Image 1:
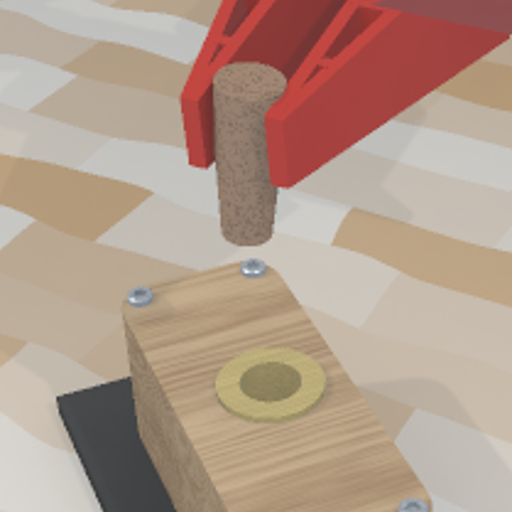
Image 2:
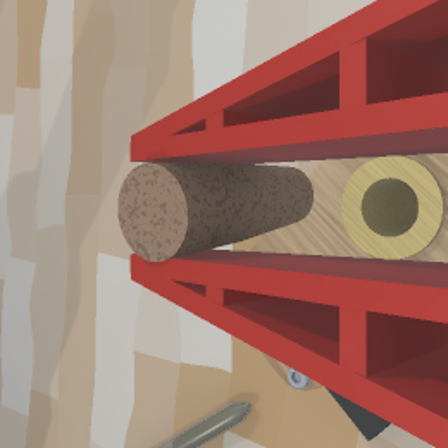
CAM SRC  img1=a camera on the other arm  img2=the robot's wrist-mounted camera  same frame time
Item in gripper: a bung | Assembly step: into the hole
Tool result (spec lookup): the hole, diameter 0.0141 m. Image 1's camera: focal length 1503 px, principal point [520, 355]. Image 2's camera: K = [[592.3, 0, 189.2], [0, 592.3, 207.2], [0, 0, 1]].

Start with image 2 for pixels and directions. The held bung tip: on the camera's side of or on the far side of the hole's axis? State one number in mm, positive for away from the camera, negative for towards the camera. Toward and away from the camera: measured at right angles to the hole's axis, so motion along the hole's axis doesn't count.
+1.8

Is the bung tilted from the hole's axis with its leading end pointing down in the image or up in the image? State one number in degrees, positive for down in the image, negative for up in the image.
-5

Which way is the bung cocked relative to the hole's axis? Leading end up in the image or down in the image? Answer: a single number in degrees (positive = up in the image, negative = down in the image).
+5

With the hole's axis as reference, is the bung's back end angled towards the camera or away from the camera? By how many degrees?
0°
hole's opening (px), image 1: [270, 381]
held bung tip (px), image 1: [247, 231]
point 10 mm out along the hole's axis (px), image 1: [268, 347]
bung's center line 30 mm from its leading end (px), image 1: [249, 108]
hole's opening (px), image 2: [389, 207]
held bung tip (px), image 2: [288, 195]
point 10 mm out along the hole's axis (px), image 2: [370, 207]
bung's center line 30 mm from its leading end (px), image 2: [179, 209]
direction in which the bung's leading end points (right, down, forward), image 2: [0.66, -0.09, 0.74]
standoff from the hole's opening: 41.6 mm
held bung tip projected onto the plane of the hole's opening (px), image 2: [382, 197]
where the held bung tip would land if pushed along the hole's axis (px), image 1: [257, 383]

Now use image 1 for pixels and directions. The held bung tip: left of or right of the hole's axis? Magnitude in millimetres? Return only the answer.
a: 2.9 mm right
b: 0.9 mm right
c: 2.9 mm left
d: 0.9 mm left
c

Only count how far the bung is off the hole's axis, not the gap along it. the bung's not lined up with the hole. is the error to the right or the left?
to the left

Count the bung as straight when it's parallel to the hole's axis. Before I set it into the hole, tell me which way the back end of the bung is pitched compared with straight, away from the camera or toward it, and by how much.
Toward the camera by 3°

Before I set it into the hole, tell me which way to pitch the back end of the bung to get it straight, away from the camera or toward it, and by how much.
Away from the camera by 3°
